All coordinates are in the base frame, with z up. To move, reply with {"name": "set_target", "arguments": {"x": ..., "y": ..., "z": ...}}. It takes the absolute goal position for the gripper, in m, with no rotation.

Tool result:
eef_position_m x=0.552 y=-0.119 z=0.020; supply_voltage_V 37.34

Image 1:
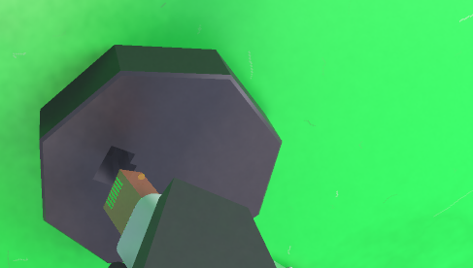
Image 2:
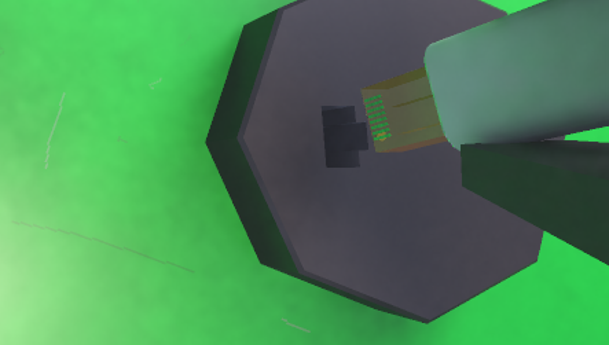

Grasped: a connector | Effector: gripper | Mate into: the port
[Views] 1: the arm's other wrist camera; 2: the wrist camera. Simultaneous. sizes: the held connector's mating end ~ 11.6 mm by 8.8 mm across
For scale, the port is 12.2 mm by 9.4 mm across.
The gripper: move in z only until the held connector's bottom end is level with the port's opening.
{"name": "set_target", "arguments": {"x": 0.552, "y": -0.119, "z": 0.008}}
